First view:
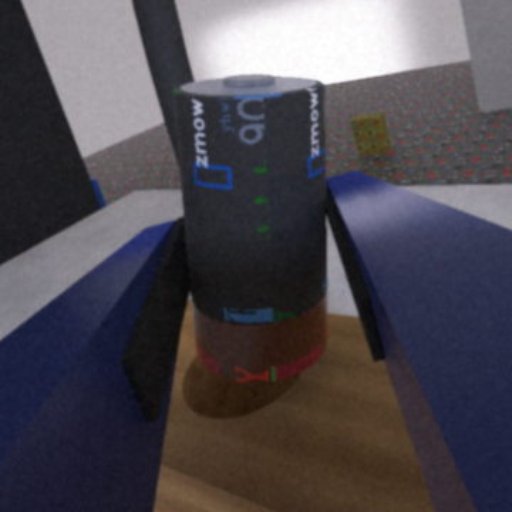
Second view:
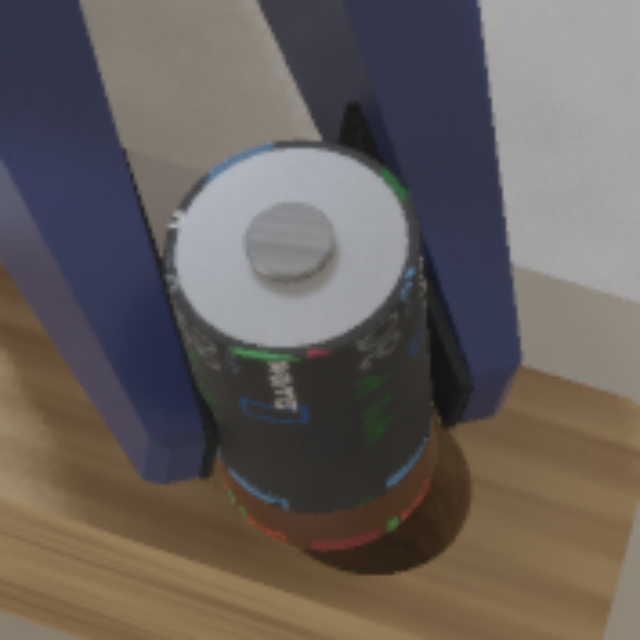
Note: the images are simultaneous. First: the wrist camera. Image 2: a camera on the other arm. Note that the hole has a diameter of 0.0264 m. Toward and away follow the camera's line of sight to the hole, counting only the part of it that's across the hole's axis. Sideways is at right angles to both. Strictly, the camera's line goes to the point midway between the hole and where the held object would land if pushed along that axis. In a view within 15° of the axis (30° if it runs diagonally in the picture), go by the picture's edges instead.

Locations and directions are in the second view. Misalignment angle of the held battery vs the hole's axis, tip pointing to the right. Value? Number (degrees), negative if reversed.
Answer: 11
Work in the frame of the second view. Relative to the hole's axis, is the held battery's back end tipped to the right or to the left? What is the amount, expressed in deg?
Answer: 11 degrees left
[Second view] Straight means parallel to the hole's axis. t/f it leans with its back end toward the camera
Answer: true
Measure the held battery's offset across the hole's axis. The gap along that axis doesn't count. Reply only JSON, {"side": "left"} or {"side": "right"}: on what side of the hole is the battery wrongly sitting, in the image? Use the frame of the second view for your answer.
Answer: {"side": "left"}
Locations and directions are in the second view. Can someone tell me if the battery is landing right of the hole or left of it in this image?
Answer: It's landing left of it.
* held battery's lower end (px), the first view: (262, 336)
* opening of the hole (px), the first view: (245, 364)
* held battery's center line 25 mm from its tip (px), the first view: (256, 218)
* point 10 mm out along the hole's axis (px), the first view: (230, 322)
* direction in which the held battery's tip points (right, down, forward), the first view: [0.03, 0.97, 0.24]
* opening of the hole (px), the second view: (365, 480)
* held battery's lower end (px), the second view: (327, 454)
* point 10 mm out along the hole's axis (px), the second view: (379, 441)
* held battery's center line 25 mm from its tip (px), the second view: (310, 359)
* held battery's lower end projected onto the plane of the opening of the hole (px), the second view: (320, 478)
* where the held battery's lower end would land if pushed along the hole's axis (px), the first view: (270, 362)
